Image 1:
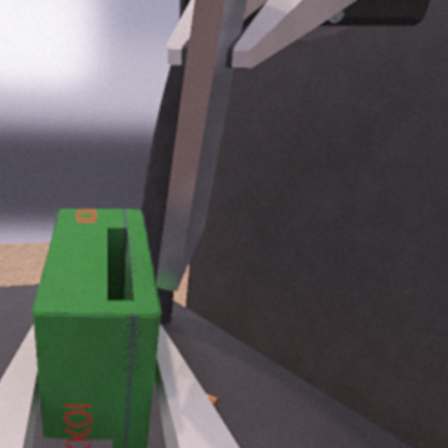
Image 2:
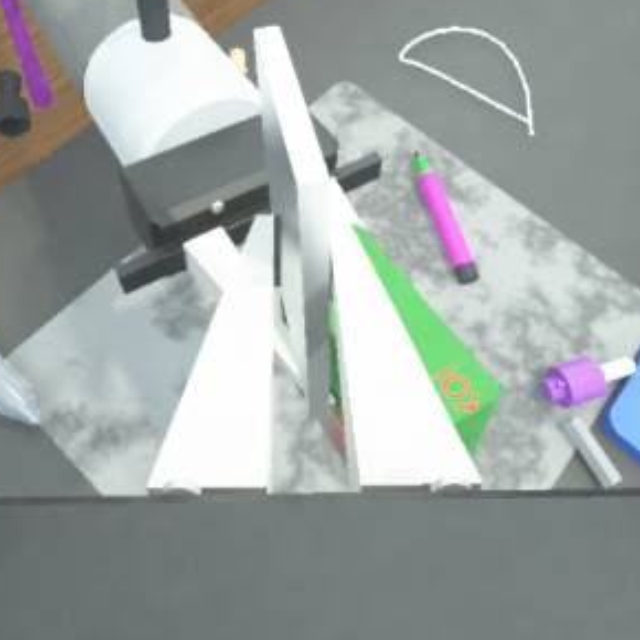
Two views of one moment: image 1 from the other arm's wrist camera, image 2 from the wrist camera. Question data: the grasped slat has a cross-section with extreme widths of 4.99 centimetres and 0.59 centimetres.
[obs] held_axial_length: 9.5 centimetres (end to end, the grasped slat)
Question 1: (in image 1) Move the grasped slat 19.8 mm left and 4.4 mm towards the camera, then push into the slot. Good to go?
No. Tilt the grasped slat's back end 2° left, pivoting on its tip. Roll it 19° counterclockwise, as seen from its back end. Then make that move, and push it straight in.

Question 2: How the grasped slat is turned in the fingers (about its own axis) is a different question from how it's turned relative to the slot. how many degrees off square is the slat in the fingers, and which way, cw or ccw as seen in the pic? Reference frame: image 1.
10° ccw

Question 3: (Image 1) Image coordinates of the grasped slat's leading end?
[183, 253]

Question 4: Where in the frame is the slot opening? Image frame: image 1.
[118, 258]

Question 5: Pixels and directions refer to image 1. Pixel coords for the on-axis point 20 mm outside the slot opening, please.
[121, 195]

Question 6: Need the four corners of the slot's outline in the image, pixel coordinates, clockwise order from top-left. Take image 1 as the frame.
[107, 227], [127, 227], [134, 301], [107, 300]

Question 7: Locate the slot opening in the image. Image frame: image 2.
[353, 311]

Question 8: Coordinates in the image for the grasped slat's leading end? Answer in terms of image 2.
[301, 341]

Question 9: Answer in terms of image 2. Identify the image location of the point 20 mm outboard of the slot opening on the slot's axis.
[357, 273]

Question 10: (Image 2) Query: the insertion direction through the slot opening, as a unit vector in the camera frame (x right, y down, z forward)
[0.02, 0.68, 0.73]

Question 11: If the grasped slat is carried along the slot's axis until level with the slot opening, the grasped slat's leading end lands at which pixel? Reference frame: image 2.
[301, 343]

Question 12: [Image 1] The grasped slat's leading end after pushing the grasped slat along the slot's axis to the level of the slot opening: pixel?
[183, 256]

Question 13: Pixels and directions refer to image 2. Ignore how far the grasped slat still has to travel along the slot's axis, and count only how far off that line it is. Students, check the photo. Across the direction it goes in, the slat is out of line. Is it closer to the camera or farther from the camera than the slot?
Closer
